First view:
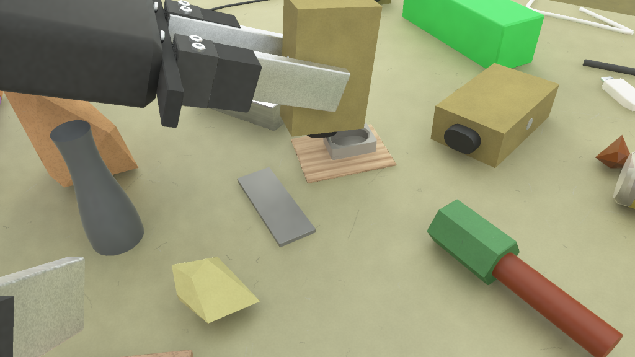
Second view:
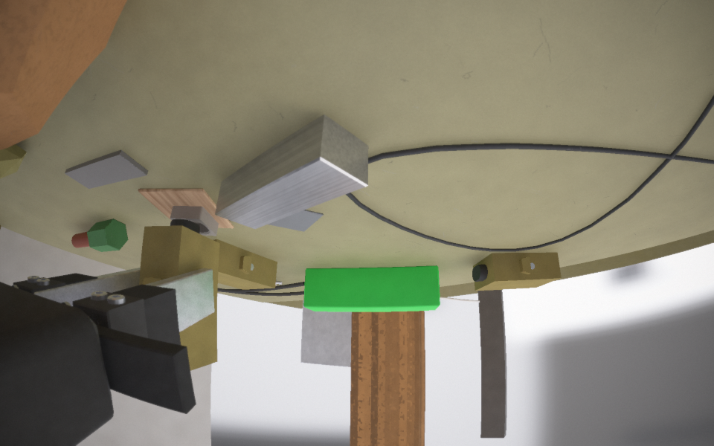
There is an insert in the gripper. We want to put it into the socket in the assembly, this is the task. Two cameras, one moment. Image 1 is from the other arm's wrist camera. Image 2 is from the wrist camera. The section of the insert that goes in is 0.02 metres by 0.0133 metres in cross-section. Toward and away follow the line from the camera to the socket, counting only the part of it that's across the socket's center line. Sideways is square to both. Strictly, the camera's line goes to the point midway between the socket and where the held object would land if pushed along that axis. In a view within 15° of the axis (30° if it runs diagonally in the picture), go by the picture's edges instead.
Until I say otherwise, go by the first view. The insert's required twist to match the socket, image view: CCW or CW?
CW
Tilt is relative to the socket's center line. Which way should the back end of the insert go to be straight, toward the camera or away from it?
Toward the camera, by 4°.
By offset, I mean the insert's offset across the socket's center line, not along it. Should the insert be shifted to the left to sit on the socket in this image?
No
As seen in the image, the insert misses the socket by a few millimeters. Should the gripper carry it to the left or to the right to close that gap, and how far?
To the right, 17 mm
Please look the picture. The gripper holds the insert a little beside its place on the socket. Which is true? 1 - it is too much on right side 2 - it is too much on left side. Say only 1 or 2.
2
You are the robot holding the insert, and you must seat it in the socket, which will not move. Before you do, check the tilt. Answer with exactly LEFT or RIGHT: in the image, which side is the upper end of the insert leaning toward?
RIGHT
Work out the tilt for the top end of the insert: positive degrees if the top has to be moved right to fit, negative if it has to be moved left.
-6°
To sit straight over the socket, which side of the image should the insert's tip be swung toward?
Right
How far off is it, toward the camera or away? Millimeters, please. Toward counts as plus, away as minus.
+1 mm
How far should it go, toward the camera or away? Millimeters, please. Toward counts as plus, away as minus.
-1 mm
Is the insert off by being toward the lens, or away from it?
Toward the lens, 1 mm.
